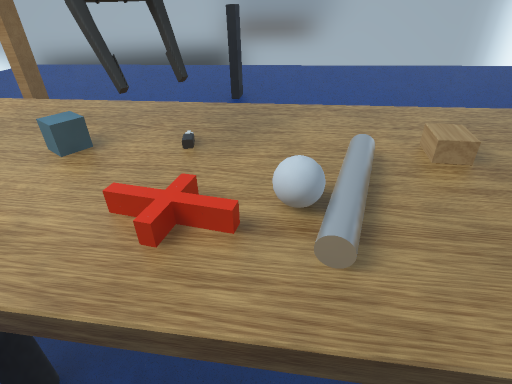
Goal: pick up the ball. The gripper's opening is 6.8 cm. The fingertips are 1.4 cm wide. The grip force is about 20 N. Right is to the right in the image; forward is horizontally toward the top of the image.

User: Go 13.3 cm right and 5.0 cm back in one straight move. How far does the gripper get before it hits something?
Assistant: All the way
